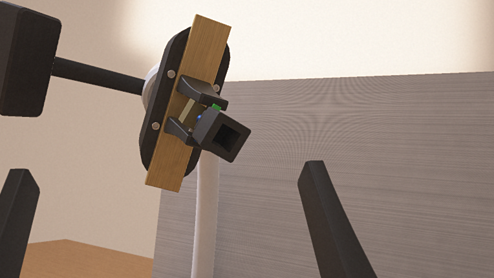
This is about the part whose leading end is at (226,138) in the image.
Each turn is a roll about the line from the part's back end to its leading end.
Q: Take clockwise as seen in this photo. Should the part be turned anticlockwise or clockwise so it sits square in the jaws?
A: Anticlockwise
